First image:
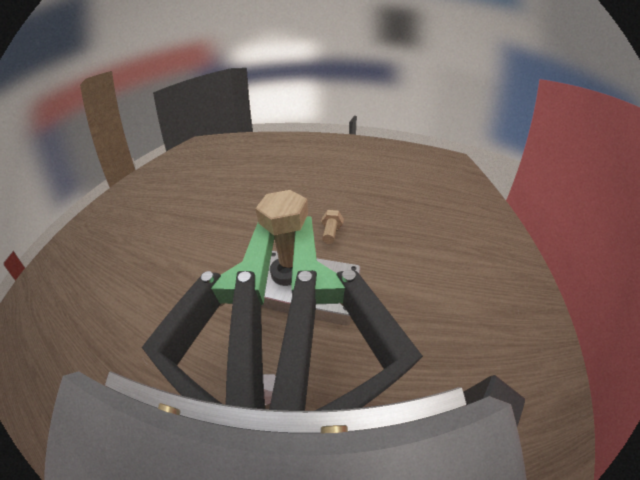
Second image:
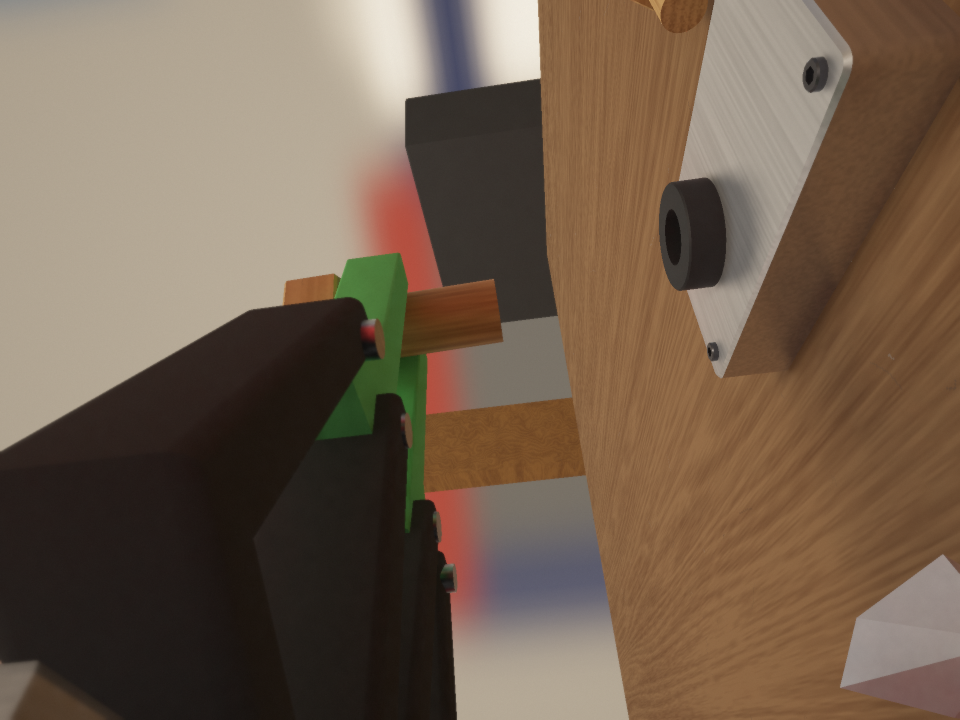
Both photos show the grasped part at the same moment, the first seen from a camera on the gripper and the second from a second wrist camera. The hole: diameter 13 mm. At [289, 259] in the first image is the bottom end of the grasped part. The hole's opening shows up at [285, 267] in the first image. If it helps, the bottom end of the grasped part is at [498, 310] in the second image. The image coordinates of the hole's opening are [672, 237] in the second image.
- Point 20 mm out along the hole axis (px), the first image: [282, 248]
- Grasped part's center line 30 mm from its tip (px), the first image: [283, 215]
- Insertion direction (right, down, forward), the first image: [0.01, 0.76, 0.65]
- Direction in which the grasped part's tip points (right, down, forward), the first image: [0.01, 0.73, 0.68]
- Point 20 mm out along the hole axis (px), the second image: [586, 249]
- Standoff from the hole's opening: 41 mm
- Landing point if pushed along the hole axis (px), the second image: [727, 281]
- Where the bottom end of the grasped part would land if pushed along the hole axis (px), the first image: [295, 302]

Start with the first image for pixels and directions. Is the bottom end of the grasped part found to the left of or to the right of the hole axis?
Right

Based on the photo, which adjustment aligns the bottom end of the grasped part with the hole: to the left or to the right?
Left

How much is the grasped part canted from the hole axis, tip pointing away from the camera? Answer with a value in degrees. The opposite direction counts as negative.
2

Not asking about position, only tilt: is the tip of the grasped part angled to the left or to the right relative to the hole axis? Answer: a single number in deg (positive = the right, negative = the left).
1

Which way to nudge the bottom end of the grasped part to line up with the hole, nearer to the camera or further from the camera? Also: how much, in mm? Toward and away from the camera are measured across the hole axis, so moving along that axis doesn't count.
Further, 34 mm

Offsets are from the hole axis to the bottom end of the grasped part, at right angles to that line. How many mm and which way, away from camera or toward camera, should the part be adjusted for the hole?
34 mm away from the camera.
